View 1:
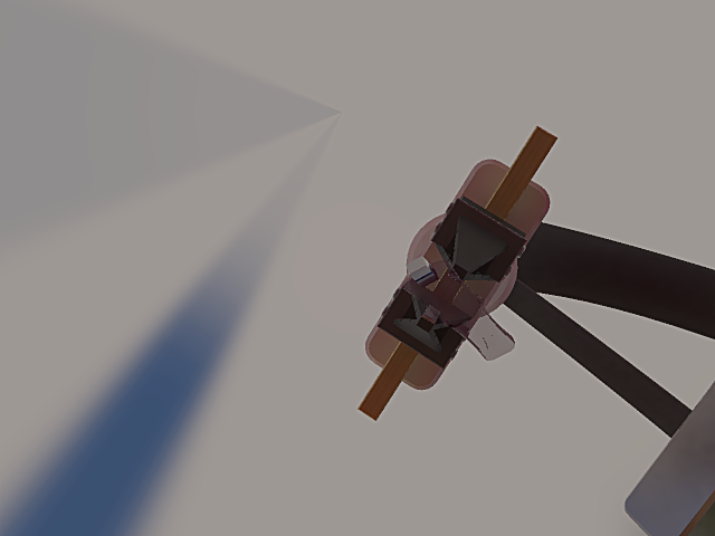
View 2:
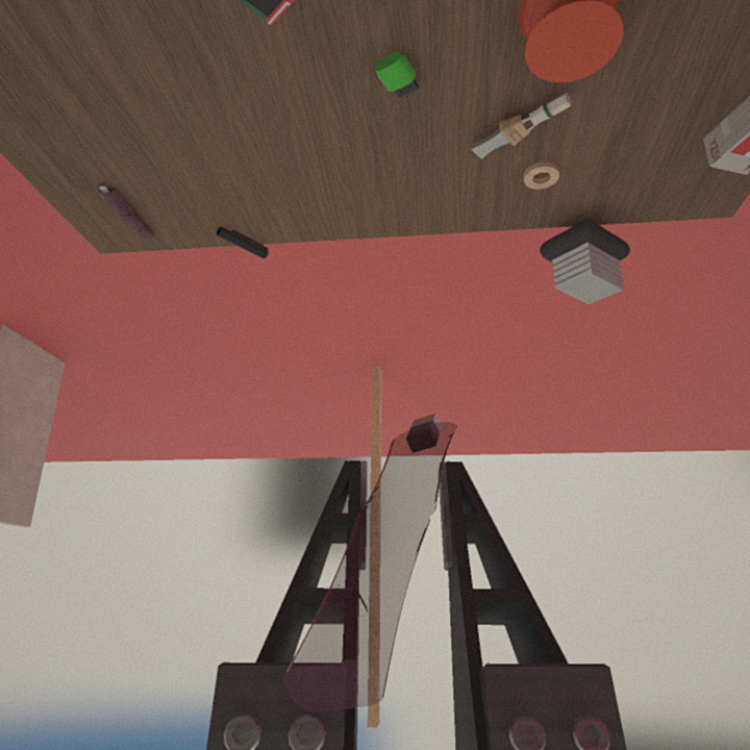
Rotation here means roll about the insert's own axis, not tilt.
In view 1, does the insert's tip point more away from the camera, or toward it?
Toward
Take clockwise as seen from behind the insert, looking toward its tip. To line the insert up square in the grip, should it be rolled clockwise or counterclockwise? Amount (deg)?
Clockwise, 26 deg
